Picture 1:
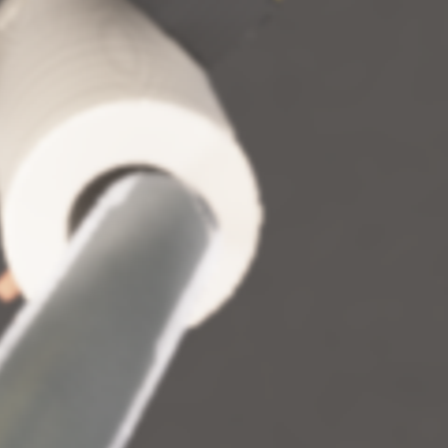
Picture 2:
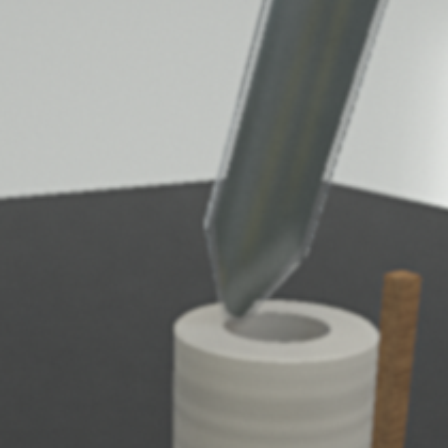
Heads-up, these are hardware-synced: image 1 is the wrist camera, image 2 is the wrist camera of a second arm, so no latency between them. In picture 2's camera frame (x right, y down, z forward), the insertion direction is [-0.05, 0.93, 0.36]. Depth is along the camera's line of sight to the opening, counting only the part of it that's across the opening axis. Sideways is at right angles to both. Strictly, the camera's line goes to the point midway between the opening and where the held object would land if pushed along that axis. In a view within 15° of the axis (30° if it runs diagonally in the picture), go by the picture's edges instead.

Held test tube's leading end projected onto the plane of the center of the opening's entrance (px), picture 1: (179, 194)
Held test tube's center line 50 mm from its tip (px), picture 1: (43, 423)
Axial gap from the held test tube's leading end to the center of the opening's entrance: 0.6 mm
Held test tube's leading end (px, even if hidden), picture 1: (180, 197)
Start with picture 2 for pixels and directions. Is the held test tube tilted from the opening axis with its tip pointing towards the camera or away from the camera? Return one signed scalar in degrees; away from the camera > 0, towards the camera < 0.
14
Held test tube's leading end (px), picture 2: (233, 317)
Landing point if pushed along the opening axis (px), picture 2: (233, 322)
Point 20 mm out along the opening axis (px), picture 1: (157, 309)
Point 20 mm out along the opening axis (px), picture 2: (284, 154)
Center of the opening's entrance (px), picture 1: (132, 227)
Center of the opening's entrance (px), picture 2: (277, 326)
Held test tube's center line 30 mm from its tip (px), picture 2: (304, 74)
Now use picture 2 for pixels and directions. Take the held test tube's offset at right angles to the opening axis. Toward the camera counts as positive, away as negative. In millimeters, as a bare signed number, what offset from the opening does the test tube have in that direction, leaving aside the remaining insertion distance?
-1.1
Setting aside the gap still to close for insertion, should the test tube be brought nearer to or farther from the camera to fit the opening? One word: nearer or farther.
nearer
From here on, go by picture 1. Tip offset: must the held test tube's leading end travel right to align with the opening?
No
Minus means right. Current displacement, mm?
-5.1 mm
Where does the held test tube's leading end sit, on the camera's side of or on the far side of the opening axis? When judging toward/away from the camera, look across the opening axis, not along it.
Camera's side
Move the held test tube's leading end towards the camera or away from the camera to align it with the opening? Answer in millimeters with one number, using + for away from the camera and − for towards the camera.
1.4
